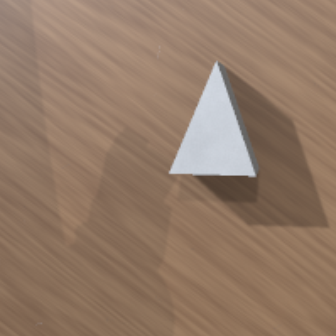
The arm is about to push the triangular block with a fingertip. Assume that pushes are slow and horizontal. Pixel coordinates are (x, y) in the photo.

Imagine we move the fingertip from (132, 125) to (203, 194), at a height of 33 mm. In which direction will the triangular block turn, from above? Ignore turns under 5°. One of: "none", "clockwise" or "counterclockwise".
counterclockwise
